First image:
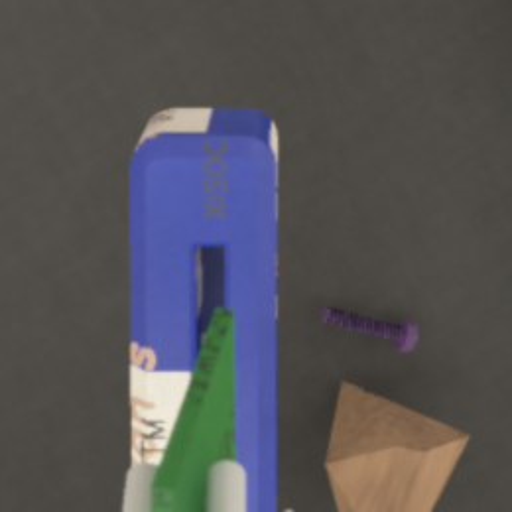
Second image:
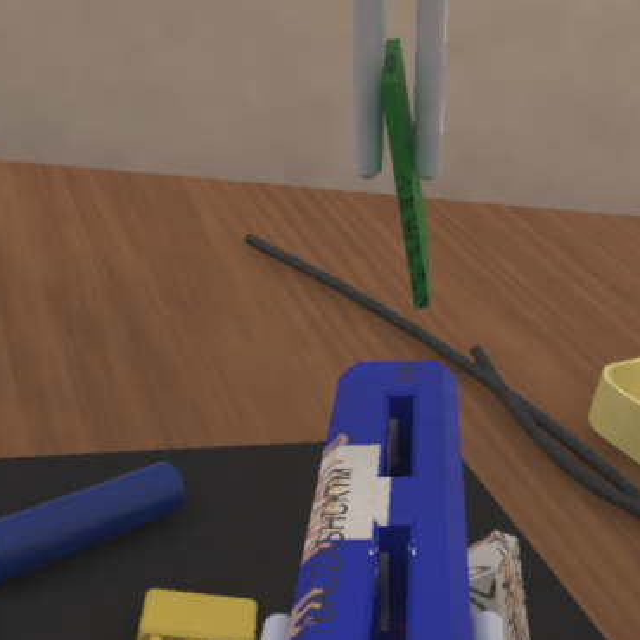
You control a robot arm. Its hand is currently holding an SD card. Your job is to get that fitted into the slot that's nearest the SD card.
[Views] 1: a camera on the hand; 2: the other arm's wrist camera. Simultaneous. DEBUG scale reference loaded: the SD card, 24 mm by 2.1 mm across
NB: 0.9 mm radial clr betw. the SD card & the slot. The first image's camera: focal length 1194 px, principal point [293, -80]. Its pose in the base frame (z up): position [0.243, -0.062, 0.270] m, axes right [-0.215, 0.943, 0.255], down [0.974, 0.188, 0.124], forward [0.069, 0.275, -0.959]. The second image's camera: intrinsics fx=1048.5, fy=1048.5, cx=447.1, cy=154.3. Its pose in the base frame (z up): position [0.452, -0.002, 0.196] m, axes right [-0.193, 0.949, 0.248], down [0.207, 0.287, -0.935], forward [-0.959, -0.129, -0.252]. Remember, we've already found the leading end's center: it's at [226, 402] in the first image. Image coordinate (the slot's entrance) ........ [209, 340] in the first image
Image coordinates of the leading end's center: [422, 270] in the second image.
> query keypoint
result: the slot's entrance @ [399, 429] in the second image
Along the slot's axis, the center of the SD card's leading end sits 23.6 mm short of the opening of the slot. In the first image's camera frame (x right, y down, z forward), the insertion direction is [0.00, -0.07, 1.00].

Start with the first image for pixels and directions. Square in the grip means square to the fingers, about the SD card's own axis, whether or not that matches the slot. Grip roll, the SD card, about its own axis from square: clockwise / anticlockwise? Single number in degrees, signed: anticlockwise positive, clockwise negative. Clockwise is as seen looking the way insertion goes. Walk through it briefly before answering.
Across its leading end, its midline runs from [217, 401] to [235, 402]
Square in the fingers, that would run from [217, 401] to [235, 403]
So it's rolled about 1° anticlockwise
Answer: 1
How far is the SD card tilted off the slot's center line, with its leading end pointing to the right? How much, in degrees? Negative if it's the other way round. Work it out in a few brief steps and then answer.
Leading end at [226, 402]
10 mm back along its center line: [210, 455]
If it were straight, that would be at [222, 446]
The difference has a component of 10.2 px to the left
At about 9.23 px/mm, that's 10.2 / 9.23 = 1.1 mm
Its back end leans asin(1.1 / 10) = 6° that way, so its leading end points to the right
Answer: 6
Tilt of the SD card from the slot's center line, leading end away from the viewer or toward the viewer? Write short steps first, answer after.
If it were straight, the SD card would be seen about 26° from end-on
It's seen about 34° from end-on
Its back end leans 34 - 26 = 8° away from the viewer, so its leading end points toward the viewer
Answer: Toward
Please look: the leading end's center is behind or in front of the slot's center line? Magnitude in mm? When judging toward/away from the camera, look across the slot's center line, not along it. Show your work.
The first image: leading end at [226, 402], slot at [209, 340]
The second image: leading end at [422, 270], slot at [399, 429]
Let g be the gap along the axis, d the offset away from the first image's camera, and s the offset to the right in the first image
s ≈ 3.1 mm
In the first image it looks 6.5 mm out along the axis: 0.4 g + 0.92 d - 0.02 s = 6.5
In the second image it looks 22.3 mm out along the axis: 0.89 g - 0.45 d - 0.07 s = 22.3
Solving: g = 23.7 mm, d = -3.2 mm
Answer: In front, 3.2 mm
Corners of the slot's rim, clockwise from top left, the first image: [195, 247], [223, 248], [223, 431], [195, 431]
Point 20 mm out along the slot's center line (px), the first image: [198, 410]
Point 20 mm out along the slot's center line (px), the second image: [397, 301]
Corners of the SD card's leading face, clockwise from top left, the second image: [415, 238], [428, 236], [430, 307], [414, 309]
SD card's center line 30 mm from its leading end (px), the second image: [392, 72]
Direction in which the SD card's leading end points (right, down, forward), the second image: [0.13, 0.94, 0.33]
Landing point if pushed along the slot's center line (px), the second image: [423, 420]
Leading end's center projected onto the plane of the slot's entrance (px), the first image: [235, 319]
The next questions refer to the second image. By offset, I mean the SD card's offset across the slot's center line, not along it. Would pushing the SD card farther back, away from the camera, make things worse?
Yes
